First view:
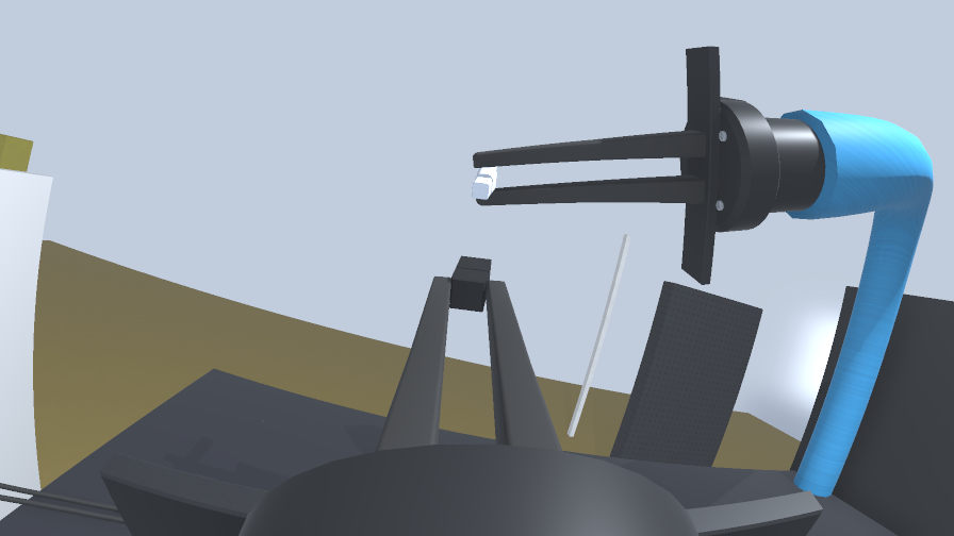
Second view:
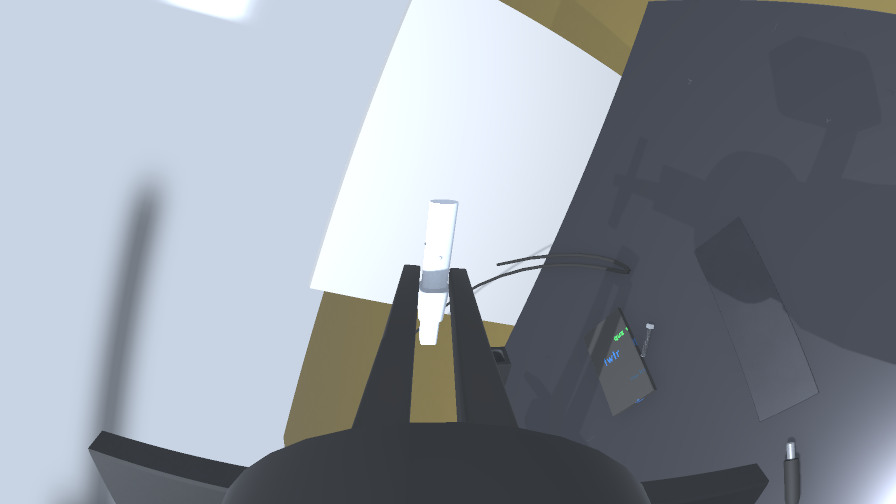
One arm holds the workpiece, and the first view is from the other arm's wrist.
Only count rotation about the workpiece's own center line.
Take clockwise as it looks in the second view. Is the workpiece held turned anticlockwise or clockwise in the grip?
anticlockwise
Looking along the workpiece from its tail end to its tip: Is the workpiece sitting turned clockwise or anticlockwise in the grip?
anticlockwise
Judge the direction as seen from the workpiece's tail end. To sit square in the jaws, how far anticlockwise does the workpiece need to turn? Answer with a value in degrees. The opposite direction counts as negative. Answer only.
-9.6
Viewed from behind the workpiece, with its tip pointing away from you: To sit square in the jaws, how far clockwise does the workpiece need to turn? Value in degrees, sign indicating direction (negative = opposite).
9.6
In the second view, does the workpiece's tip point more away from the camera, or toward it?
away
